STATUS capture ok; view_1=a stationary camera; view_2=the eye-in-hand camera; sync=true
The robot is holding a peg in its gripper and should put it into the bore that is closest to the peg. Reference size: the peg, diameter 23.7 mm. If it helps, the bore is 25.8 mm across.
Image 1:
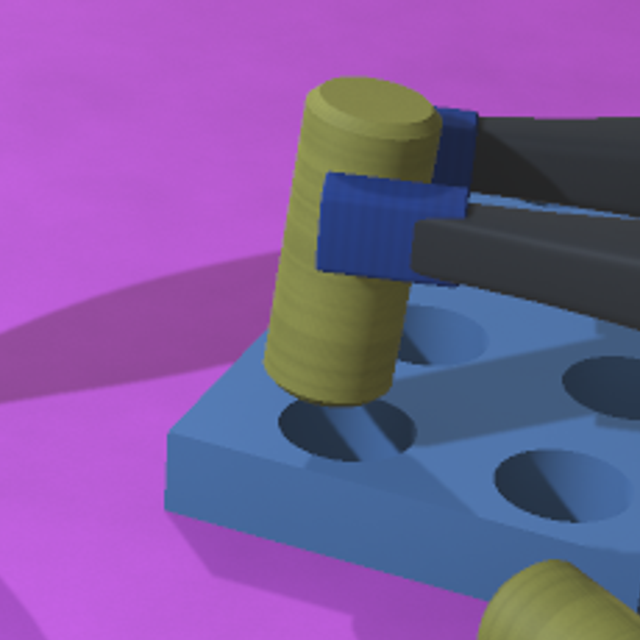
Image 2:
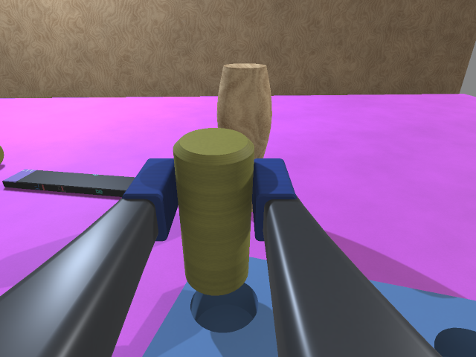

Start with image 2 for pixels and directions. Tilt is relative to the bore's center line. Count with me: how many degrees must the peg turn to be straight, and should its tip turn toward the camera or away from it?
4 degrees, toward the camera.
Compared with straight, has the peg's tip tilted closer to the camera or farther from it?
Farther from the camera.
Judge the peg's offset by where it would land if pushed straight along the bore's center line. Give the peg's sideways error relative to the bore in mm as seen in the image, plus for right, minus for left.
-2.5 mm
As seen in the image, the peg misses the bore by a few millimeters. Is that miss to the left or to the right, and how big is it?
To the left, 2.5 mm
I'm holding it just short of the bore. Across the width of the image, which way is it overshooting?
To the left.
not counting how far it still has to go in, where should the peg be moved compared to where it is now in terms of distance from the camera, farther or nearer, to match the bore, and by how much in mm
nearer, 4.8 mm
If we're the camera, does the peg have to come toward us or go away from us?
toward us
